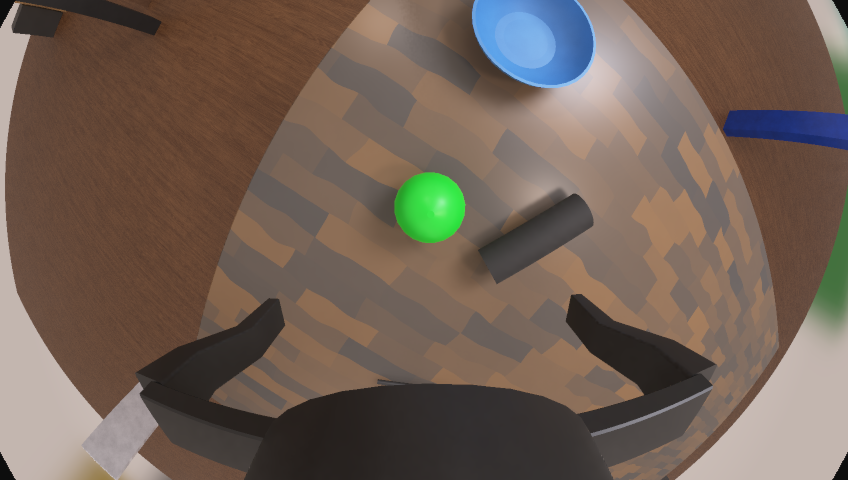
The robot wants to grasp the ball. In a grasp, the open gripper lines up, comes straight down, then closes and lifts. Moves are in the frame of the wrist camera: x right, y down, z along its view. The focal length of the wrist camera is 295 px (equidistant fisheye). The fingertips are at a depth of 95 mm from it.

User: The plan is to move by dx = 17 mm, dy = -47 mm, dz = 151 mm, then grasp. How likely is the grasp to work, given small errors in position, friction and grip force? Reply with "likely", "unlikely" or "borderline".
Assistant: borderline

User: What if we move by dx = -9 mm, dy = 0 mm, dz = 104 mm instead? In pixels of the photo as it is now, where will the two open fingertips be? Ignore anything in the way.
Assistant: [338, 277] and [486, 275]

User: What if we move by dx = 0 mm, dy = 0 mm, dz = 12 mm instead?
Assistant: [295, 305] and [554, 302]
